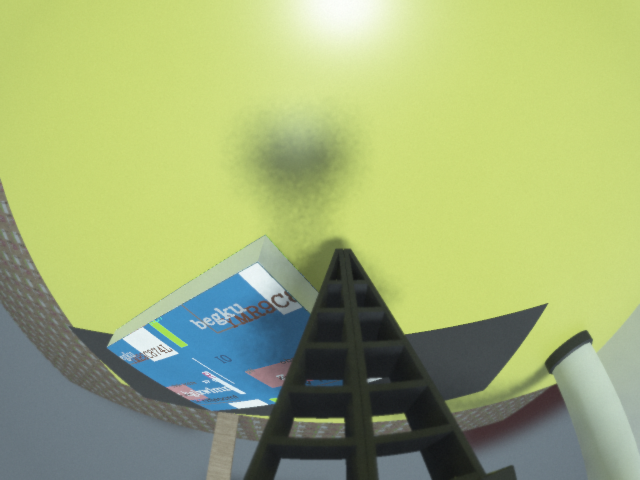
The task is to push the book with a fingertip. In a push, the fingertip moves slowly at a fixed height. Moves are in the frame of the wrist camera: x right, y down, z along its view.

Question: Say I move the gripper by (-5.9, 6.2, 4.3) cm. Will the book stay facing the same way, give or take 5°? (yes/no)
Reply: yes

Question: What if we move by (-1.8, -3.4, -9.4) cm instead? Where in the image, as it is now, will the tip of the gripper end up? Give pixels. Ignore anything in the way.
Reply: (271, 75)
